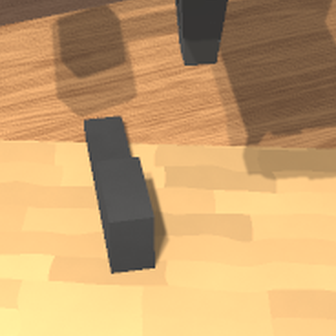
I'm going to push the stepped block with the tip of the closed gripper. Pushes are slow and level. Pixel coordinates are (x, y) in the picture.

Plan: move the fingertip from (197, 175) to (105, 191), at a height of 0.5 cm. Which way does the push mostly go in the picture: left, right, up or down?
left

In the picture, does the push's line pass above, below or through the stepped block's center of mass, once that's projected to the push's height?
Above it

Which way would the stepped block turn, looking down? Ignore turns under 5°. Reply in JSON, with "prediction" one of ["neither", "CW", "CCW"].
{"prediction": "CCW"}
